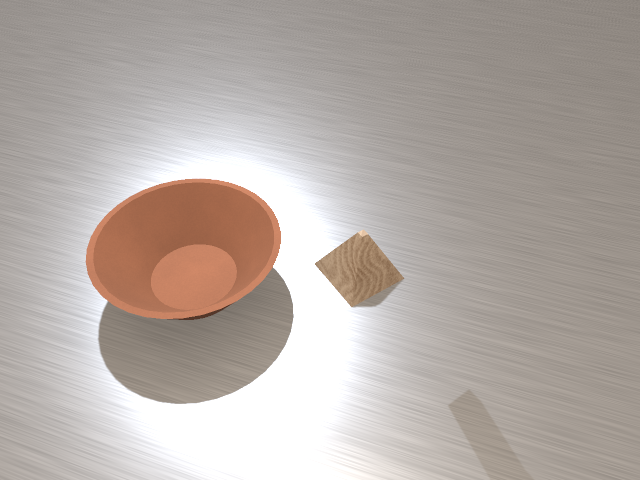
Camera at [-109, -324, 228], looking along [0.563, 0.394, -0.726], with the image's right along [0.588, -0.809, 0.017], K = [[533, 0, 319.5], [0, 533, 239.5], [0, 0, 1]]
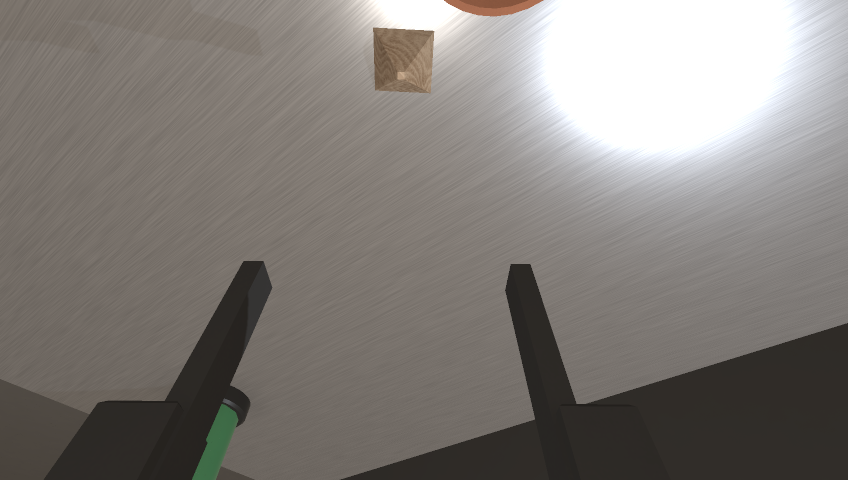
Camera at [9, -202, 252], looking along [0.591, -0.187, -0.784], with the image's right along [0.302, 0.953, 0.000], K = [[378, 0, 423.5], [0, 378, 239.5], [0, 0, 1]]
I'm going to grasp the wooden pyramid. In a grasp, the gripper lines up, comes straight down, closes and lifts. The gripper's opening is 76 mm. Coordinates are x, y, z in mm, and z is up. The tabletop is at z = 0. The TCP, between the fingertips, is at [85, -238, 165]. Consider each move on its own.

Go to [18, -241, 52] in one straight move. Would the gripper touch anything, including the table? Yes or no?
No

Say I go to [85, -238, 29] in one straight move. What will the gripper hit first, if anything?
Nothing

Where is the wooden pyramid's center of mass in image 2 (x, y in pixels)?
[402, 65]
